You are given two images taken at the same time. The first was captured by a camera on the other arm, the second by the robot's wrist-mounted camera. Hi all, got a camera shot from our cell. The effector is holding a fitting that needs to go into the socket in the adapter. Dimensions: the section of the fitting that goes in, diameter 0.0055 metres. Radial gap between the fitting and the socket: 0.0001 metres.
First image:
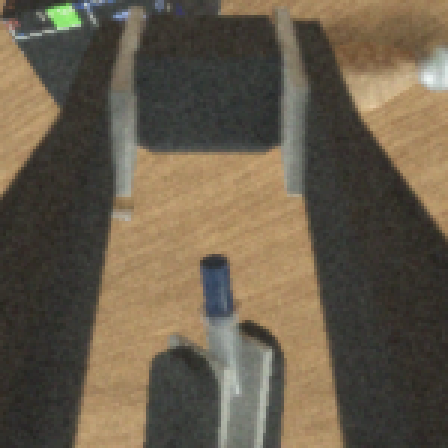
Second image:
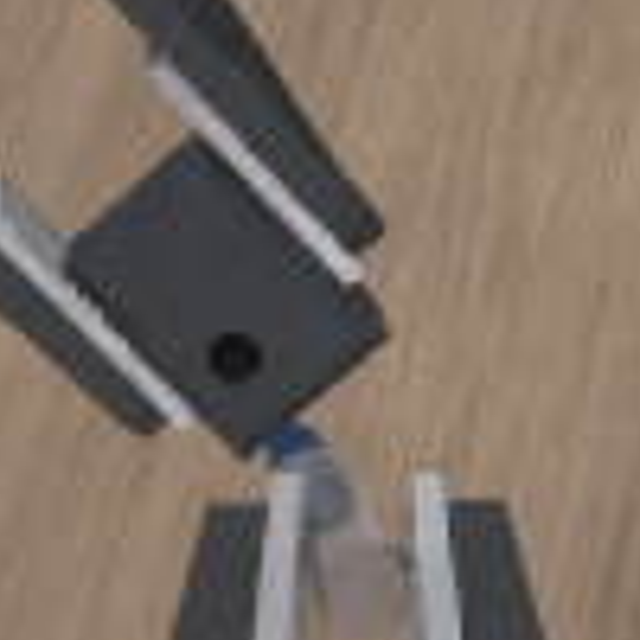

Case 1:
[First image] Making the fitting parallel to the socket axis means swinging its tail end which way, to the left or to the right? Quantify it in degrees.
Left, 5.6 degrees
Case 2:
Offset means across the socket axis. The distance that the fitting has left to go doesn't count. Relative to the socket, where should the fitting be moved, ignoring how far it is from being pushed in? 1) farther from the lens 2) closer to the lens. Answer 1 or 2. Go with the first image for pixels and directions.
2
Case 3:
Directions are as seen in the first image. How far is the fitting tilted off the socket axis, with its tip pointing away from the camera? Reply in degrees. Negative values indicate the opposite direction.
-4.8
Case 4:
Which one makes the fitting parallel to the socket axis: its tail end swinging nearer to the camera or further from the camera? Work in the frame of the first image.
Nearer
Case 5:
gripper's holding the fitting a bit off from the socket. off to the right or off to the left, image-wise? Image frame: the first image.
to the right
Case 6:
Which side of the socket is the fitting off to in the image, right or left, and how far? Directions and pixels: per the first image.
Right, 4 mm
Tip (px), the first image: [214, 261]
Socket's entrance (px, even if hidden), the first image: [191, 117]
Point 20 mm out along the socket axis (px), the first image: [192, 221]
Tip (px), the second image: [294, 450]
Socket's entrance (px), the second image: [234, 358]
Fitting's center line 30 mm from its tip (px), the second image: [360, 578]
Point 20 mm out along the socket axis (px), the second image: [236, 416]
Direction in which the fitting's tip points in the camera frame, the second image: [-0.21, -0.22, 0.95]
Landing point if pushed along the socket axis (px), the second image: [283, 357]
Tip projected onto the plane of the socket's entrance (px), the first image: [214, 111]
